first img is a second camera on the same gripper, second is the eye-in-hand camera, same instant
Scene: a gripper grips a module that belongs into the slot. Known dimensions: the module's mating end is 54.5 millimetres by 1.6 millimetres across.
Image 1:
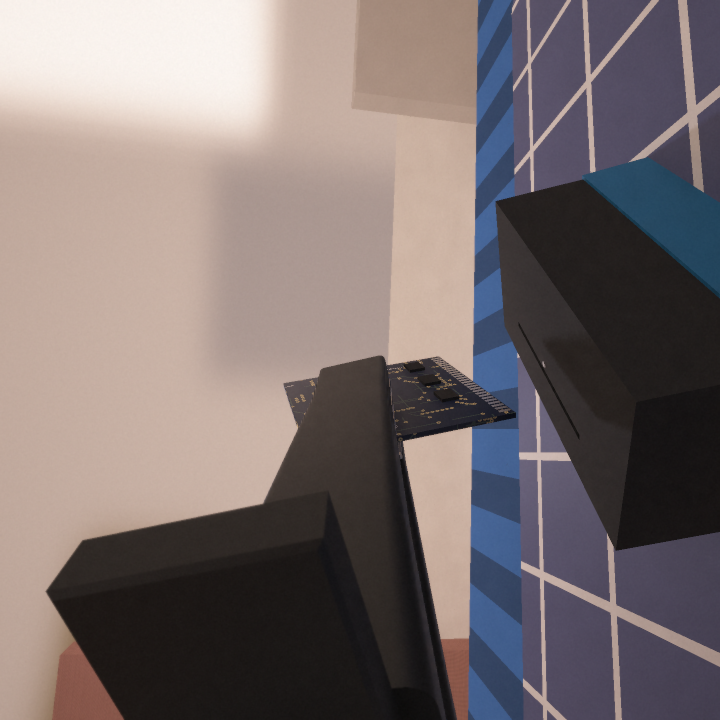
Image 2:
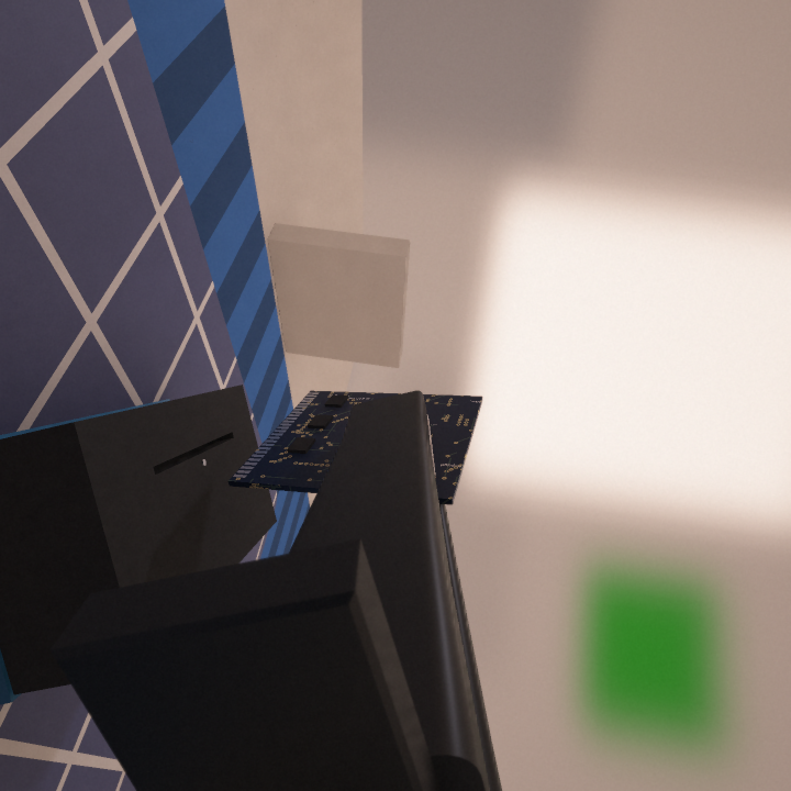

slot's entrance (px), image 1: (545, 373)
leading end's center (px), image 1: (472, 382)
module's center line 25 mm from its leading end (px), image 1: (398, 396)
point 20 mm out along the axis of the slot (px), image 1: (481, 386)
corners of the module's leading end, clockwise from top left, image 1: (440, 356), (515, 411), (515, 416), (440, 360)
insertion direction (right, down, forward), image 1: [0.97, -0.22, -0.09]
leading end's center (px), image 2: (274, 431)
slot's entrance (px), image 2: (200, 449)
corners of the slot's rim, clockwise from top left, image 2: (153, 466), (232, 431), (233, 437), (155, 474)
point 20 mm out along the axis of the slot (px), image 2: (264, 435)
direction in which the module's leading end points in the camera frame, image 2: [-0.96, -0.03, 0.27]
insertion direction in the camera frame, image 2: [-0.97, 0.22, 0.09]
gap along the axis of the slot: 22.4 mm
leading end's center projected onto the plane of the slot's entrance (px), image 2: (204, 447)
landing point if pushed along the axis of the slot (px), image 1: (541, 367)

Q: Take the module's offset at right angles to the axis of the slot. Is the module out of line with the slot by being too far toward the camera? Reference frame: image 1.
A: No

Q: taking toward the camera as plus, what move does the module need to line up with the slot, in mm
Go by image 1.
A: +2.3 mm

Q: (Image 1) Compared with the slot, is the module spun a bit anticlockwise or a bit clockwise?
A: anticlockwise

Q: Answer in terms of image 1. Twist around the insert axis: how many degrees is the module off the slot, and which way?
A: 19°, counterclockwise

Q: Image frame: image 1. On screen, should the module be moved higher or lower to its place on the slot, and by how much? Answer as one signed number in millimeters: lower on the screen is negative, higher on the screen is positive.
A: -2.1 mm

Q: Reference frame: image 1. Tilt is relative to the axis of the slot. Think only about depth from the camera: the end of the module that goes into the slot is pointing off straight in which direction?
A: Away from the camera

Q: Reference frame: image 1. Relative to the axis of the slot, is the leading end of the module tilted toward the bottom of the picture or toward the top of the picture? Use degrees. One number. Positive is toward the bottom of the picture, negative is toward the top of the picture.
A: 1

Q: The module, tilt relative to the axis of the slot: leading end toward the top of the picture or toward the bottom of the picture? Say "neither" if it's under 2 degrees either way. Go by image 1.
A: neither

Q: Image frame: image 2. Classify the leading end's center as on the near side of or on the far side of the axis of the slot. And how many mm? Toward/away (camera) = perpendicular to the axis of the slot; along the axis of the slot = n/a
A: far side, 3.1 mm

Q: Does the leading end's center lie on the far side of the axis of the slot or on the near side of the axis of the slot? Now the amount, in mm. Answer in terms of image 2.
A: far side, 3.1 mm
